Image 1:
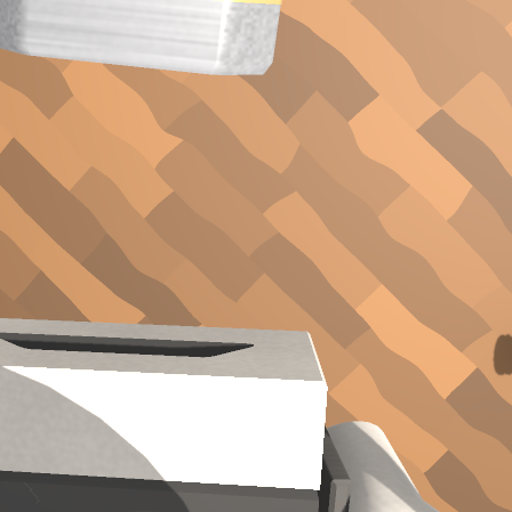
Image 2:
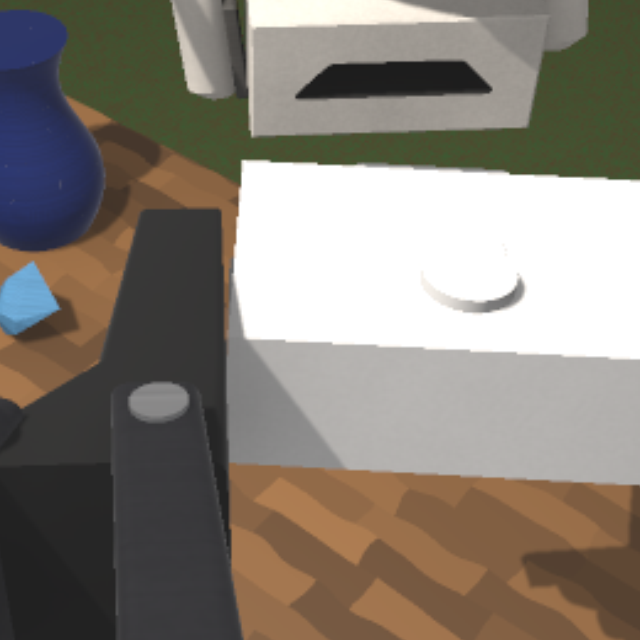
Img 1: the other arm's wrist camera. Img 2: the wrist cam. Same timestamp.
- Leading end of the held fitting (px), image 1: x=123, y=62
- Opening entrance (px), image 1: x=118, y=345
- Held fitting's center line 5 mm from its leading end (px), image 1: x=127, y=10
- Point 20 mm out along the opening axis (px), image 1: x=122, y=166
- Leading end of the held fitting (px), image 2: x=429, y=184
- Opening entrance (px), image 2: x=395, y=79
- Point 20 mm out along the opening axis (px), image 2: x=415, y=159
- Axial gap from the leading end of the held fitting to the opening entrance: 30.9 mm
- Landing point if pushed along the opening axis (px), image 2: x=395, y=55
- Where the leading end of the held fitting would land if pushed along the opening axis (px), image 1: x=117, y=356
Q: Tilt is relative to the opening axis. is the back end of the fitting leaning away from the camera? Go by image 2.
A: no
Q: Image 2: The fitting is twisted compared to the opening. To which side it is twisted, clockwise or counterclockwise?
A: Clockwise
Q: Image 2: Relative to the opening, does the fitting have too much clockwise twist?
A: Yes.
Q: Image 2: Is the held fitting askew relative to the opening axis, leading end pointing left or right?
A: Right
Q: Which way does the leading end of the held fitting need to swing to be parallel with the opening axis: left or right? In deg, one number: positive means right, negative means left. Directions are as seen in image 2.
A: -3
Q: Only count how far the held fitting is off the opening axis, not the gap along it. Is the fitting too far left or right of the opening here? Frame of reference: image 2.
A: right
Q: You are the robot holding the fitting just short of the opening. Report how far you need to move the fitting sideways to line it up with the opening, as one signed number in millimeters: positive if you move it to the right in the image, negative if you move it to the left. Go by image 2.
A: -0.9 mm
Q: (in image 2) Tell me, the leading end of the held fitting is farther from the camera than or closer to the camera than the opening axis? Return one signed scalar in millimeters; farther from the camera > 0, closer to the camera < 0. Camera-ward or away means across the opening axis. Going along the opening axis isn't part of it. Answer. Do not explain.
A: -4.1
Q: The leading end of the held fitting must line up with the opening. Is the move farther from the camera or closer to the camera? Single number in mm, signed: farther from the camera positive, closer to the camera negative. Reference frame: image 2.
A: +4.1
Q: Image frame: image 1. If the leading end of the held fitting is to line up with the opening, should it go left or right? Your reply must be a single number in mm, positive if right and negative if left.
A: +0.1
